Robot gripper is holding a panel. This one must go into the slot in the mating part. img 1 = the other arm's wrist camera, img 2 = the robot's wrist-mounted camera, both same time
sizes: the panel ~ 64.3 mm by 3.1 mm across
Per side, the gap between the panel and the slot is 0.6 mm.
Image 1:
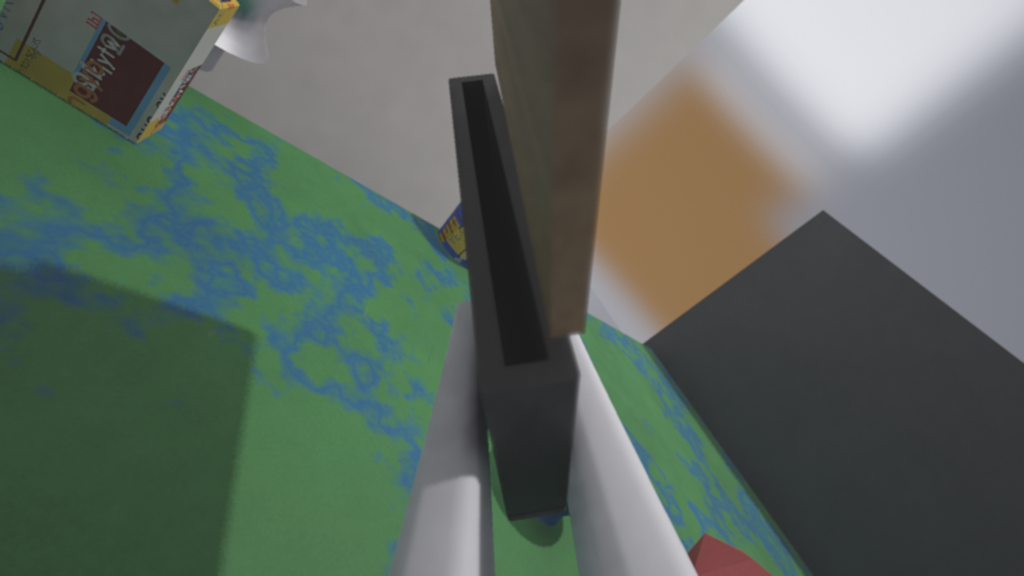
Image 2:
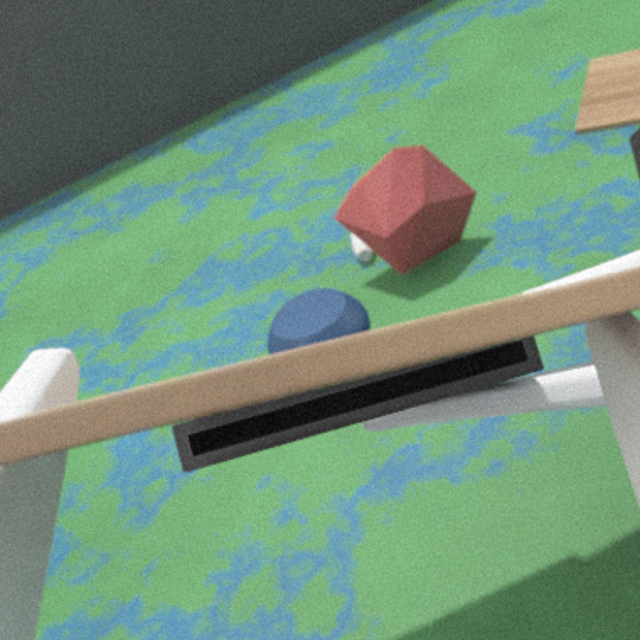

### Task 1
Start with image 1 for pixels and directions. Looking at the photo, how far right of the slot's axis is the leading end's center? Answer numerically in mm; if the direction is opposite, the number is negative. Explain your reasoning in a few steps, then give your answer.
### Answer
Leading end at [523, 151], slot at [489, 172]
Gap along the axis ≈ 2.6 mm
Pushed straight in, it lands at [524, 168]
Its miss has a component of 34.8 px right
Scale that way ≈ 7.01 px/mm
Offset = 34.8 / 7.01 = 5.0 mm
Answer: +5.0
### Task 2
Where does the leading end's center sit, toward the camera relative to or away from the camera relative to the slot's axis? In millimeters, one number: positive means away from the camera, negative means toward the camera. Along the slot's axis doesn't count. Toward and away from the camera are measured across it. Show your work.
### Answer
Leading end at [523, 151], slot at [489, 172]
Gap along the axis ≈ 2.6 mm
Pushed straight in, it lands at [524, 168]
Its miss has a component of 1.1 px away from the camera
Scale that way ≈ 3.83 px/mm
Offset = 1.1 / 3.83 = 0.3 mm
Answer: +0.3
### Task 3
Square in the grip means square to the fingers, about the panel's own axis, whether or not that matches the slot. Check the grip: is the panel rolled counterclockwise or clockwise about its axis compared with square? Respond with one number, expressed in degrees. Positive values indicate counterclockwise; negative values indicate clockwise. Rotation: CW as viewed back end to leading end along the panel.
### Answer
+9
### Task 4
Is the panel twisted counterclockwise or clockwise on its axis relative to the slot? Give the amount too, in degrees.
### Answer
Clockwise, 2°
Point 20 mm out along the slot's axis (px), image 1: [473, 12]
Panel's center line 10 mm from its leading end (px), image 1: [520, 77]
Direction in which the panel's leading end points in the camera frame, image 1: [0.06, 0.68, 0.73]
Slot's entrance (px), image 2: [359, 397]
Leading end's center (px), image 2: [353, 371]
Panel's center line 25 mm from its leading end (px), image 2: [357, 368]
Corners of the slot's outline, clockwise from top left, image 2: [187, 435], [522, 339], [528, 360], [193, 456]
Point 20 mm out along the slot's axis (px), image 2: [363, 399]
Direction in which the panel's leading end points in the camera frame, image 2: [-0.03, 0.09, 1.00]
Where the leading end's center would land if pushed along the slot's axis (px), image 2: [353, 371]
